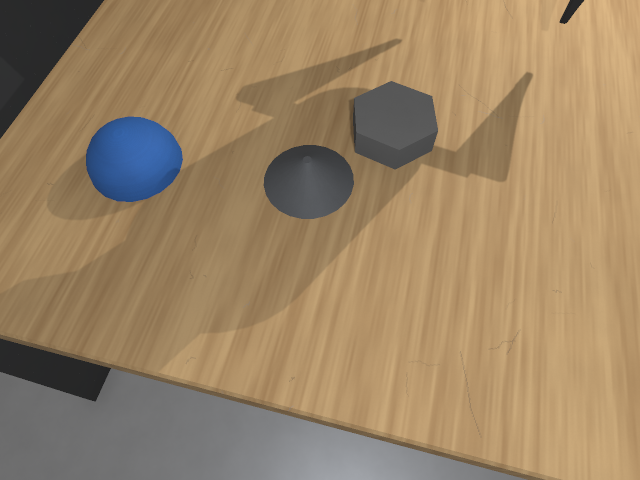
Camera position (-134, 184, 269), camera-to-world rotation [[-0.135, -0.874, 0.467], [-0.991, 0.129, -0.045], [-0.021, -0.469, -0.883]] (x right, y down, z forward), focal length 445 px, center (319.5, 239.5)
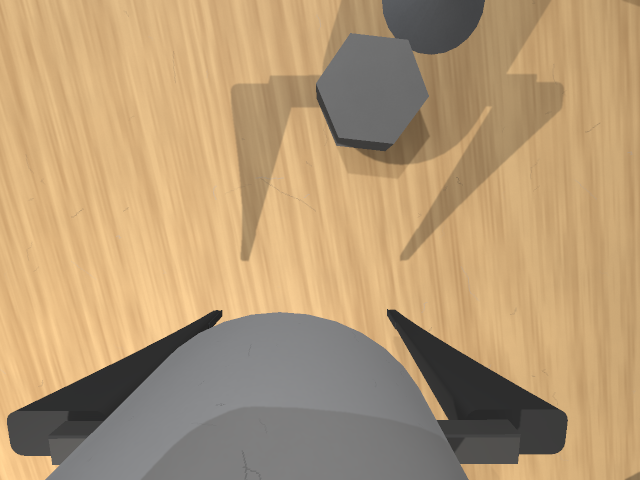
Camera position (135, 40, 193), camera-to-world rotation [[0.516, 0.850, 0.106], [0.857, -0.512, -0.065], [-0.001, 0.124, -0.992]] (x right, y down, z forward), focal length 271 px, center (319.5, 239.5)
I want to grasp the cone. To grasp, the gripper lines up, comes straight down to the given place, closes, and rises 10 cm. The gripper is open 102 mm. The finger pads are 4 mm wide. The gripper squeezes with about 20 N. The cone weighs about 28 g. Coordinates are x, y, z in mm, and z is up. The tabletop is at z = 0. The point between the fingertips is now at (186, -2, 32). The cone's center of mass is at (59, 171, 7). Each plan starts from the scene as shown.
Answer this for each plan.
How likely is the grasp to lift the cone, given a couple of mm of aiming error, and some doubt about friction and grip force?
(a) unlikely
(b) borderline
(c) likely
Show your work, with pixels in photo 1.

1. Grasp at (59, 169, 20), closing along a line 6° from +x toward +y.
Open fingertips: (295, 110) and (329, 224)
Their height above the table: 20 mm
Way in: clear.
The fingers overlap it by 4 mm from their tips.
They meet a corner or a slope.
That's too steep for friction to hold.
Answer: a

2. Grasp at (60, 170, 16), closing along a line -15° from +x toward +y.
Open fingertips: (299, 228) and (319, 112)
Their height above the table: 16 mm
Way in: clear.
The fingers overlap it by 8 mm from their tips.
They meet a corner or a slope.
That's too steep for friction to hold.
Answer: a
